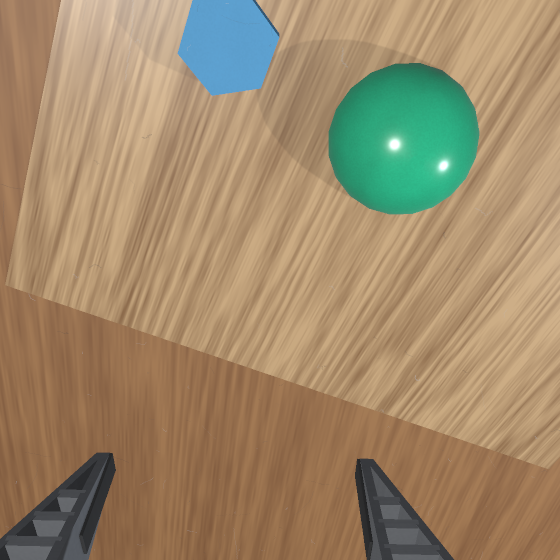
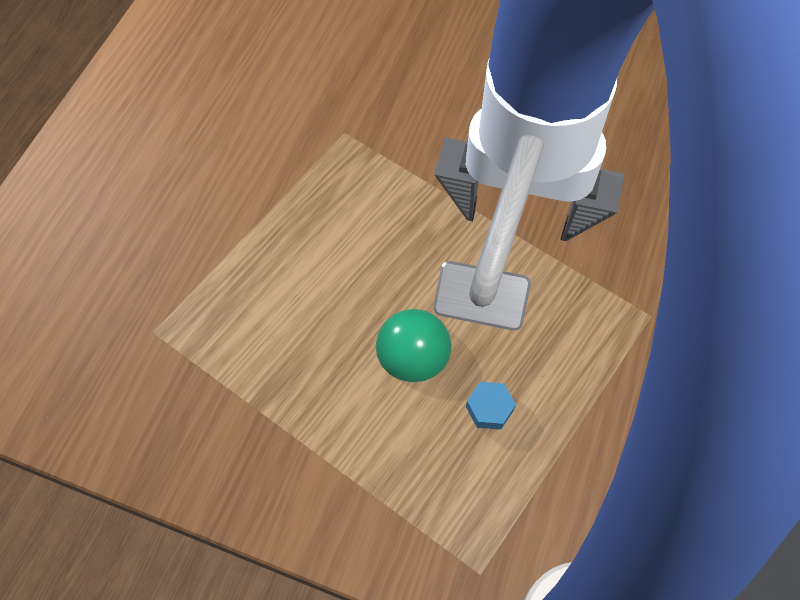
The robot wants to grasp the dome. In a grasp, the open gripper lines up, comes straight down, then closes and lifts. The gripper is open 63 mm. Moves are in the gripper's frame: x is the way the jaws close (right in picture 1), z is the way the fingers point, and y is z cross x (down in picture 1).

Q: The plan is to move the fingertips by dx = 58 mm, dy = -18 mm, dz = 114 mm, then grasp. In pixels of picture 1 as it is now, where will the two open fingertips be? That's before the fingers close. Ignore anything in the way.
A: (318, 226) and (464, 230)

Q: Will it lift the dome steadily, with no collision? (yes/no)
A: no

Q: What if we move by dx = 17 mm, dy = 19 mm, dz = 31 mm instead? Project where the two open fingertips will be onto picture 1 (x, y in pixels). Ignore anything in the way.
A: (201, 430) and (392, 434)

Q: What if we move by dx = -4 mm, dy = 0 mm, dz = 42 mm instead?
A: (138, 360) and (328, 364)

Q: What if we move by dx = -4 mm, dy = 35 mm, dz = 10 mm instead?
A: (125, 513) and (328, 518)

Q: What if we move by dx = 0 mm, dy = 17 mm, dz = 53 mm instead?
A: (161, 379) and (334, 383)

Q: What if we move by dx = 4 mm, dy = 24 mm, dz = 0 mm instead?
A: (141, 521) and (363, 526)
